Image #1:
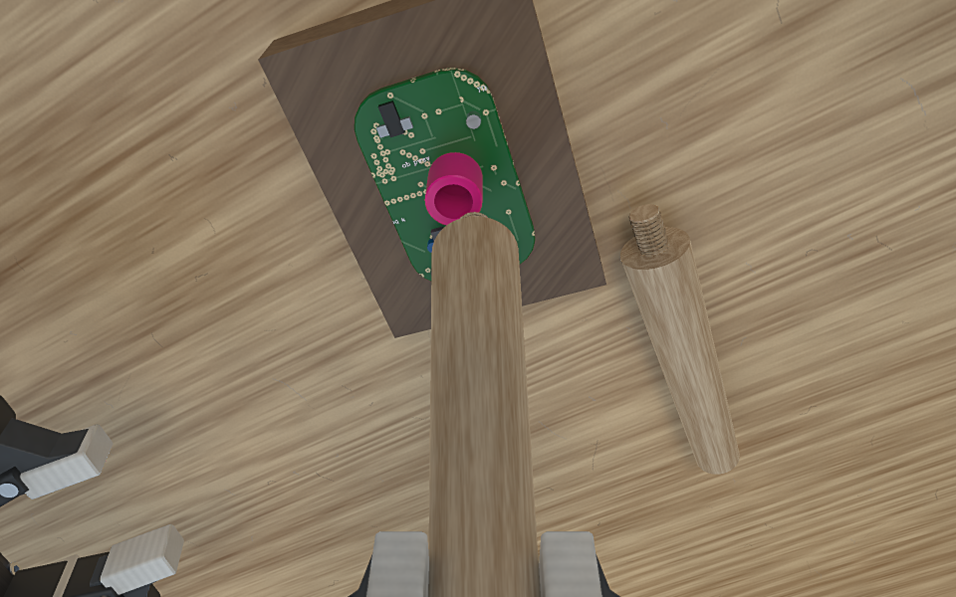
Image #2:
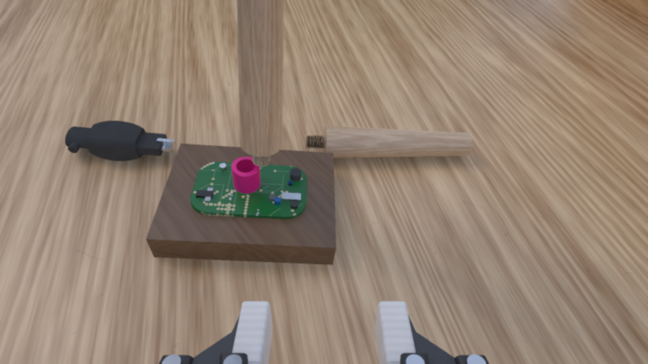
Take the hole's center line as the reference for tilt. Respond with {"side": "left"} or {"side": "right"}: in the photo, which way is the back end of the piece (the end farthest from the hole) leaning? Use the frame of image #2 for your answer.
{"side": "right"}

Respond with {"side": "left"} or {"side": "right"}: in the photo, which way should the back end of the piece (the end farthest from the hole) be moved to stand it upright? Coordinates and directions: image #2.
{"side": "left"}

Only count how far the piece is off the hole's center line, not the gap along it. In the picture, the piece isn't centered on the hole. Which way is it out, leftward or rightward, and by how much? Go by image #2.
Rightward, 8.8 mm

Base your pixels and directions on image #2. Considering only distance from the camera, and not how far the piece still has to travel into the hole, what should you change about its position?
Move it closer to the camera

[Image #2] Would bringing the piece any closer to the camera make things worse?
No
